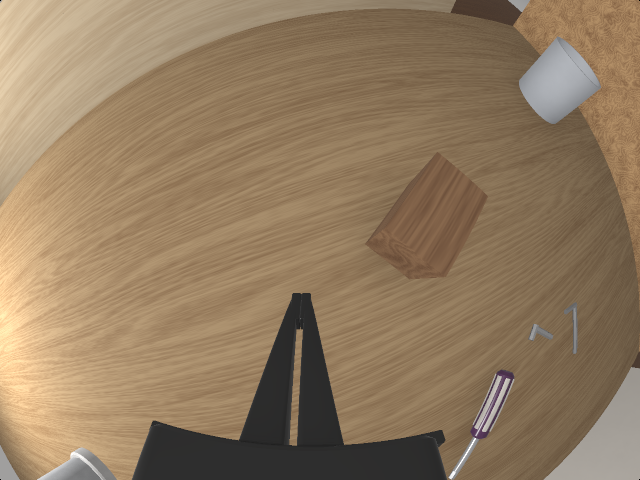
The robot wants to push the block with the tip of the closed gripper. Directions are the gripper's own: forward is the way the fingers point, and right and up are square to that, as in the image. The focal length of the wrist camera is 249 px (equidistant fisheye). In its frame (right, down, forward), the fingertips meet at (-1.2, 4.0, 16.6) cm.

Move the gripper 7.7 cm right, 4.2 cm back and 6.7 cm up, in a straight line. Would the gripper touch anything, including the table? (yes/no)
no

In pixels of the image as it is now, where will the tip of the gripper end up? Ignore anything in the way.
(462, 232)

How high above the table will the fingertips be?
8.7 cm

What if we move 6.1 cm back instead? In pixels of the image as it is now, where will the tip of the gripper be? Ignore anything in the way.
(296, 372)

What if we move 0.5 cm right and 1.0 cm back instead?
(308, 308)

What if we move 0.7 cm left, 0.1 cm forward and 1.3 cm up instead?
(289, 281)
